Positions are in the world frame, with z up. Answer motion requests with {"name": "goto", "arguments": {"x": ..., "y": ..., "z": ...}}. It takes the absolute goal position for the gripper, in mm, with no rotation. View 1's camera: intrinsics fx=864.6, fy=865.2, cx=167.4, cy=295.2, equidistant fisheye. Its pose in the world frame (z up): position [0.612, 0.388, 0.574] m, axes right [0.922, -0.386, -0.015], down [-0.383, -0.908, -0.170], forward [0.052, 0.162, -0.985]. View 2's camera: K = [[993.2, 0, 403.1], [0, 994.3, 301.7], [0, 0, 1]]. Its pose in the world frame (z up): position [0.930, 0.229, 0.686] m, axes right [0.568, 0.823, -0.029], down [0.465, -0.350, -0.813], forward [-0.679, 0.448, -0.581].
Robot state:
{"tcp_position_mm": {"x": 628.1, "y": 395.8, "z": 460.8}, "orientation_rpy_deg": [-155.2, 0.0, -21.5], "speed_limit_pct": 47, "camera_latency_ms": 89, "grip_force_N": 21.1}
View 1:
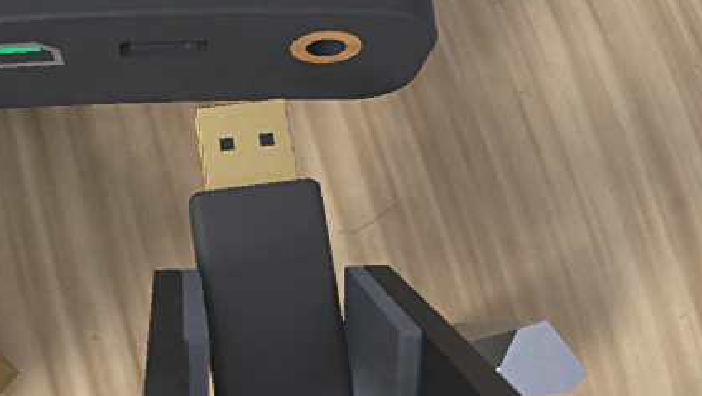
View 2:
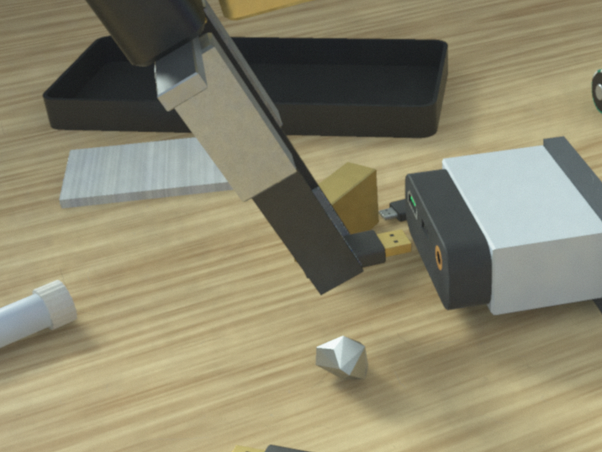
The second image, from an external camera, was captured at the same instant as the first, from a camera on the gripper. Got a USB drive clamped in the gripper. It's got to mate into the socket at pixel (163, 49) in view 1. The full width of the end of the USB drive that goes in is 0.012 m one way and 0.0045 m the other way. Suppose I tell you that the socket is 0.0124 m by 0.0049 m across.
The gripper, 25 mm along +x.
{"name": "goto", "arguments": {"x": 653.1, "y": 395.8, "z": 460.8}}
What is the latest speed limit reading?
47%
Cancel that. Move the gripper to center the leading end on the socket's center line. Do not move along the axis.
{"name": "goto", "arguments": {"x": 618.7, "y": 399.5, "z": 458.5}}
